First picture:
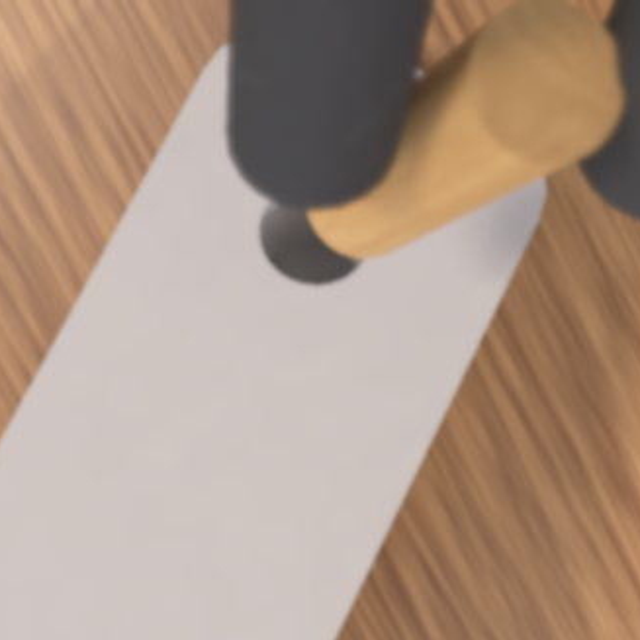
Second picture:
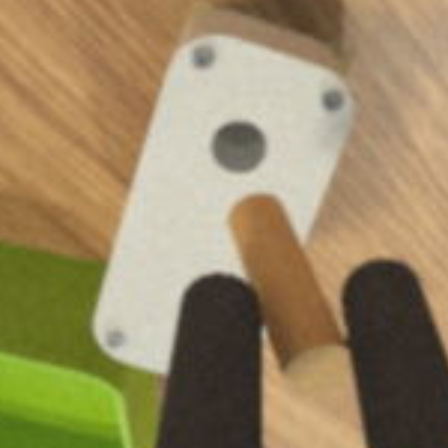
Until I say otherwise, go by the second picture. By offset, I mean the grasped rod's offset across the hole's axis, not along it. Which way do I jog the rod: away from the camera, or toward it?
toward

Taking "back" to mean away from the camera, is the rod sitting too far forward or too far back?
too far back

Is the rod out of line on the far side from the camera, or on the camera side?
On the far side from the camera, 5.1 mm.

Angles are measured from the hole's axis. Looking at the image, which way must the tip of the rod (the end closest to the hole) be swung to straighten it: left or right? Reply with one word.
right

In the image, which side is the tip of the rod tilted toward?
Left

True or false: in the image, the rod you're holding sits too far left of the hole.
False

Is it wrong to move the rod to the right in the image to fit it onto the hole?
Yes

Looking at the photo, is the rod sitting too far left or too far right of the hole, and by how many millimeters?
Too far right, 3.6 mm

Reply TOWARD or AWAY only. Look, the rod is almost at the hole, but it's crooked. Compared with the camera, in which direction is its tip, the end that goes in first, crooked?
TOWARD

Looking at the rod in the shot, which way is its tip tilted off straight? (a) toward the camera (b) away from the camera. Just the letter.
a
